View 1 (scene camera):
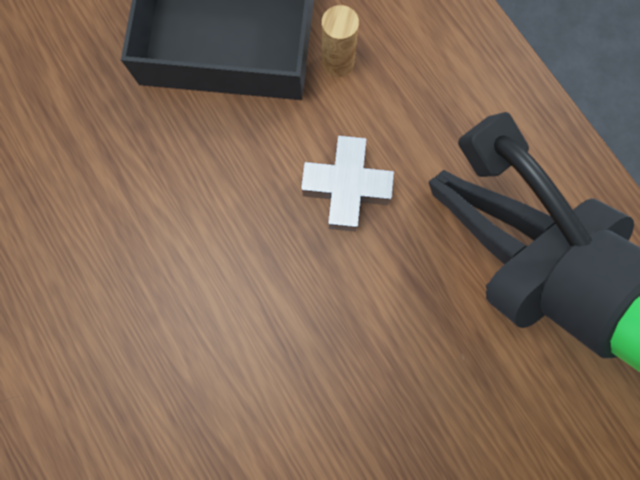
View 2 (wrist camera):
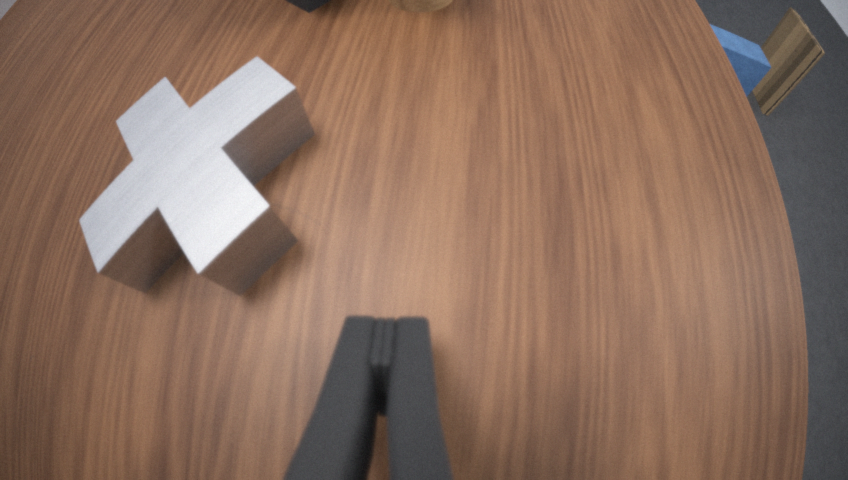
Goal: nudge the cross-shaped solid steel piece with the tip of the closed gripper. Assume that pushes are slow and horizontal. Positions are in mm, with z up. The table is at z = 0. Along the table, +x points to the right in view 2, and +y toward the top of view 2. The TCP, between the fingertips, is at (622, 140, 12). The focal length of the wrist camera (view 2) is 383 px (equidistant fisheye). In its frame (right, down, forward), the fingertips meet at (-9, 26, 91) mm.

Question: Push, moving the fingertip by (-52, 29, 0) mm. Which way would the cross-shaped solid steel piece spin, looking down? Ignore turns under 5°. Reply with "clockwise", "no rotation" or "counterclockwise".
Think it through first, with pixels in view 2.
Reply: The push goes from (389, 346) to (218, 236).
In view 2, it goes mostly left.
The center of mass is at (192, 173).
The push's line passes below the center of mass.
Pushing left, below the center of mass, turns it clockwise.
Answer: clockwise

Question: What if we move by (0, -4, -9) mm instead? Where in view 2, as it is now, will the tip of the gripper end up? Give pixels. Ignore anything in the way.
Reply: (391, 366)

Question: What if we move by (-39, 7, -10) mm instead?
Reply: (261, 320)
